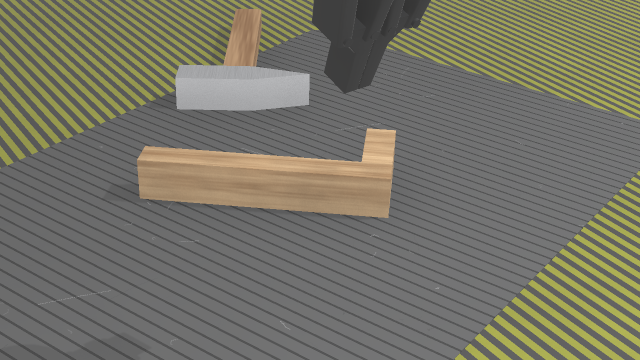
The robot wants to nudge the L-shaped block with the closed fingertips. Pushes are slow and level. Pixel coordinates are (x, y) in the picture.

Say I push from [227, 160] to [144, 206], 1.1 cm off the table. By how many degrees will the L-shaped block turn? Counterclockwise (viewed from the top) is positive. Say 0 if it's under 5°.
28
